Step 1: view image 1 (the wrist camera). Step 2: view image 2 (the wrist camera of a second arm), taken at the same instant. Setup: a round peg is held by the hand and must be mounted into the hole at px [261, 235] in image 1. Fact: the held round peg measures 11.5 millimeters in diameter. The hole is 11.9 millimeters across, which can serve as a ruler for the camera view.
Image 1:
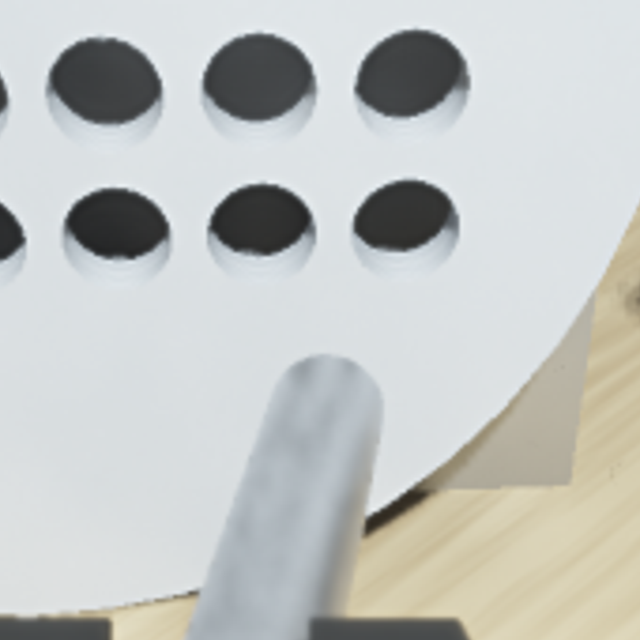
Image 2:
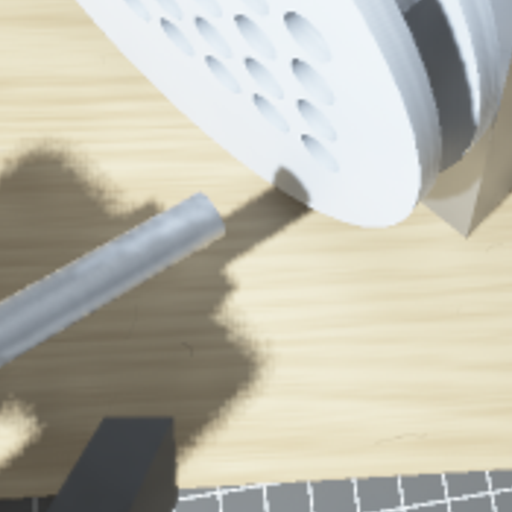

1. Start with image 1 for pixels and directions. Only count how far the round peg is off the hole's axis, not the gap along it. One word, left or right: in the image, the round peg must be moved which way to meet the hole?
left
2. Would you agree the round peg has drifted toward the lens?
No
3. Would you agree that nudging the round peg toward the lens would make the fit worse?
No
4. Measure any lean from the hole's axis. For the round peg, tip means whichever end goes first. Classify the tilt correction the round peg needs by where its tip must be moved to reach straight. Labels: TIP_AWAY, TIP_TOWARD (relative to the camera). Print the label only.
TIP_TOWARD
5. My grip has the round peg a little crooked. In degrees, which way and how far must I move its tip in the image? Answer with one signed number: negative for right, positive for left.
9°
